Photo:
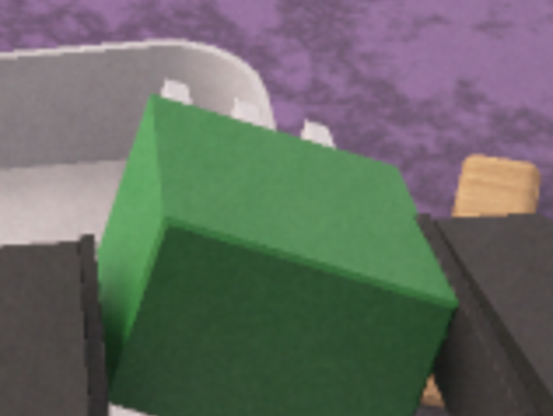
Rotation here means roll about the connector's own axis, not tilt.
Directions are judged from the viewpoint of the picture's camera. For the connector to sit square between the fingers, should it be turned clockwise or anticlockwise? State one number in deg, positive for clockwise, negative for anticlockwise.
-21
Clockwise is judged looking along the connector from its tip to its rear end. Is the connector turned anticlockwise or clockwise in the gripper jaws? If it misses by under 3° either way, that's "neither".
anticlockwise
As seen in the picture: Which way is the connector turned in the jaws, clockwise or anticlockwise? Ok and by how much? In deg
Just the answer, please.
clockwise, 21°
